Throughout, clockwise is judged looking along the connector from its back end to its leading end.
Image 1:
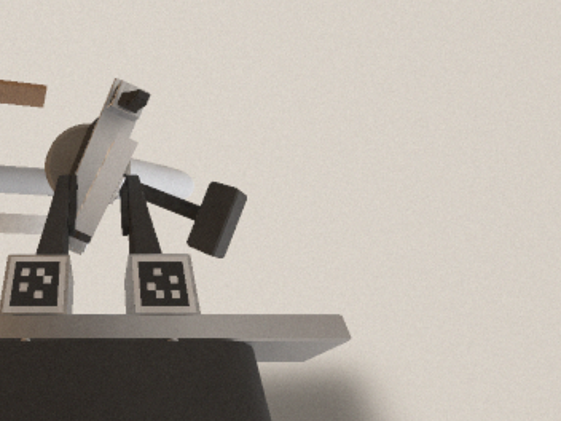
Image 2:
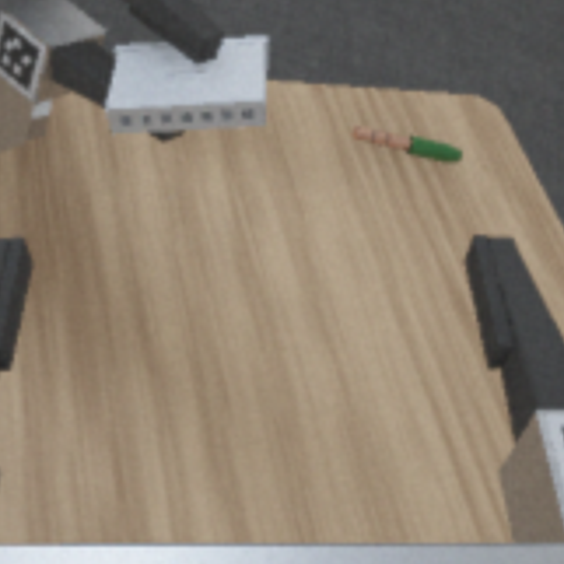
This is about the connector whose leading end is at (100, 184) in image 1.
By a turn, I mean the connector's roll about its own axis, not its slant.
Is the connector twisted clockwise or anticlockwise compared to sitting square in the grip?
Clockwise
